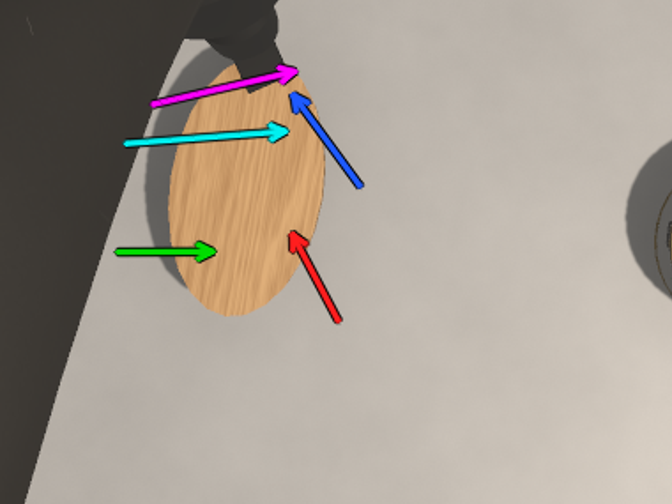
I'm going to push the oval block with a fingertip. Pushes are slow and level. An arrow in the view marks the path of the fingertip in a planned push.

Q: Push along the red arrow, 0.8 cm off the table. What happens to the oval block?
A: It slides along with almost no turn.
